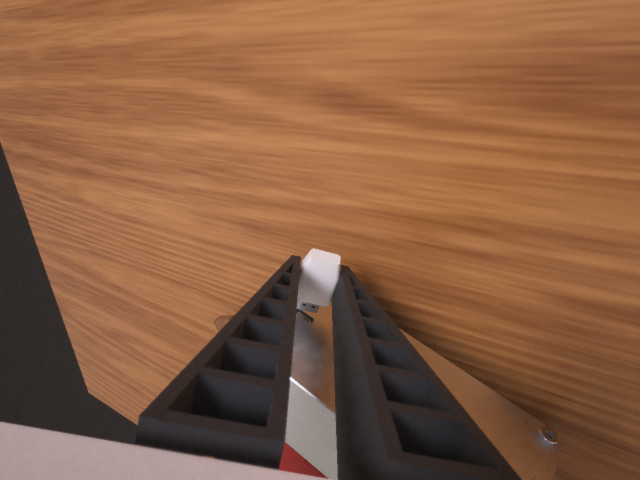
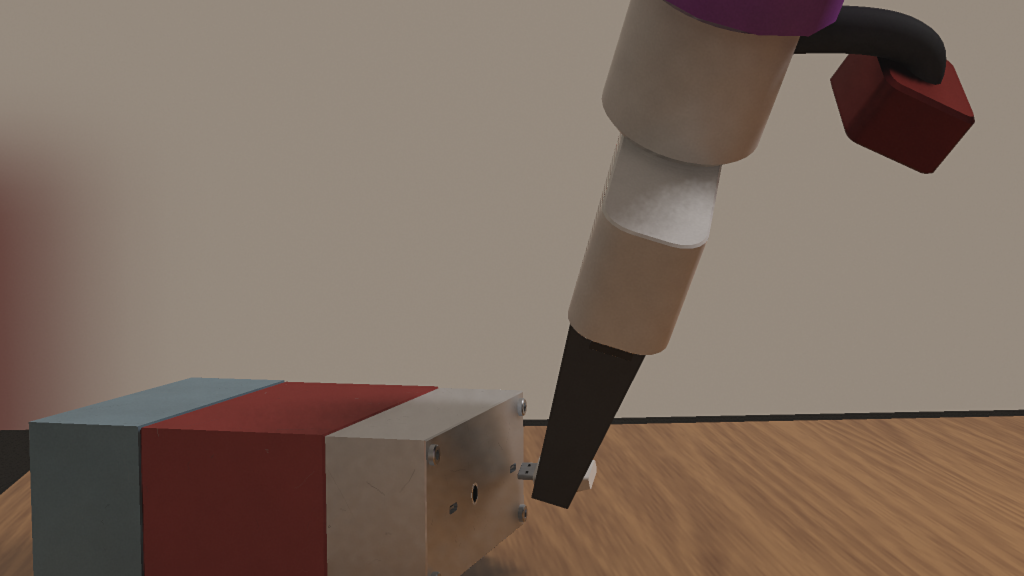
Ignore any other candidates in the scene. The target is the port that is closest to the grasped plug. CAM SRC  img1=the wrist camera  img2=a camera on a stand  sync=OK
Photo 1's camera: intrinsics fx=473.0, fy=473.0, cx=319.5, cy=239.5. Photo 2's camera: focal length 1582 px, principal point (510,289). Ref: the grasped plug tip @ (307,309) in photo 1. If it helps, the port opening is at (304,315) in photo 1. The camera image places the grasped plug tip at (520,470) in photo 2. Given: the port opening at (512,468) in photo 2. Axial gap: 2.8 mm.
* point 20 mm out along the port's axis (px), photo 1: (315,278)
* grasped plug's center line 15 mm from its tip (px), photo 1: (316,282)
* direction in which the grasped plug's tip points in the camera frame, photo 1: [-0.25, 0.76, 0.60]
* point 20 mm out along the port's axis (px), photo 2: (565,470)
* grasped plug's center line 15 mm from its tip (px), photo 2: (558,472)
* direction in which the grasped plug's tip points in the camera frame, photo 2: [-0.95, -0.01, 0.31]
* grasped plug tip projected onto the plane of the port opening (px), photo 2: (513,470)
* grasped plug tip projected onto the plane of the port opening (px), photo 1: (305,314)
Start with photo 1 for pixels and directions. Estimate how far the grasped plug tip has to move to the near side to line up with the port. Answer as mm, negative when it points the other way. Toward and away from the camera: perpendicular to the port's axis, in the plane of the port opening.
0.9
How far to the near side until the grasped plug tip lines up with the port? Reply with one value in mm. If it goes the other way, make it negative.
0.9
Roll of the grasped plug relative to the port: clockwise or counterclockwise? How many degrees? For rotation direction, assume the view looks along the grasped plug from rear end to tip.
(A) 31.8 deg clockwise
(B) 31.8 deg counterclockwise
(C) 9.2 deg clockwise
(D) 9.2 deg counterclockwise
B
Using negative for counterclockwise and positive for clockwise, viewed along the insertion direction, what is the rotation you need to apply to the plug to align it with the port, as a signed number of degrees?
+31.8°
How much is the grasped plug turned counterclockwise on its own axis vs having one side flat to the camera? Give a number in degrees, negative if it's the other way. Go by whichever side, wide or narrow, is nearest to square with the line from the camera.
8.2
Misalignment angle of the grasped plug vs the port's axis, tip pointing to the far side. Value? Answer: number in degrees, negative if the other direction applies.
1.1
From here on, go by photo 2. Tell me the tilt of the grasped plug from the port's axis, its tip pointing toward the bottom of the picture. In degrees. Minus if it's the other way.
-0.3
